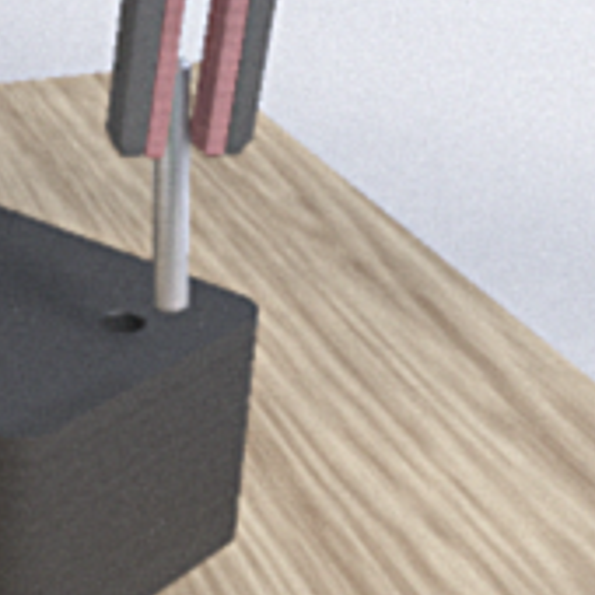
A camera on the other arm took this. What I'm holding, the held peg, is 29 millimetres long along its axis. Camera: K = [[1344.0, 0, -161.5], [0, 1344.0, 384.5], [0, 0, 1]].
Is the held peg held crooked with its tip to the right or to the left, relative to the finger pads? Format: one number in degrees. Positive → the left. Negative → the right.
-5

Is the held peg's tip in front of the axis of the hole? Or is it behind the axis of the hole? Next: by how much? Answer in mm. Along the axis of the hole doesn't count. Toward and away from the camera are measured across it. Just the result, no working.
In front, 9 mm

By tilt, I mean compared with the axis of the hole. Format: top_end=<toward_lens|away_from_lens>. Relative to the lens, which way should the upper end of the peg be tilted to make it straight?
top_end=toward_lens

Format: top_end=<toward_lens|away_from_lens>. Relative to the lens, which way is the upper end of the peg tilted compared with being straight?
top_end=away_from_lens

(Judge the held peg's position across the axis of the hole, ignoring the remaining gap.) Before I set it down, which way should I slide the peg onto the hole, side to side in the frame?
Left

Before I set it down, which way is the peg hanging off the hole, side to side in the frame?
Right

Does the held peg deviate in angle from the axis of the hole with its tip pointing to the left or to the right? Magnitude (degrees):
Right, 3°

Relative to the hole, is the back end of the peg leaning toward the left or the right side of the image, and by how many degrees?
Toward the left side, 3 degrees
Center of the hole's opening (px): (122, 321)
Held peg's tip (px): (169, 308)
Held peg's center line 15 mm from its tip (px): (171, 186)
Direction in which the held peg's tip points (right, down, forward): [0.09, 0.91, 0.41]
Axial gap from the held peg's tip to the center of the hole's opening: 7 mm
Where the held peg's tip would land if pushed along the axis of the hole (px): (166, 357)
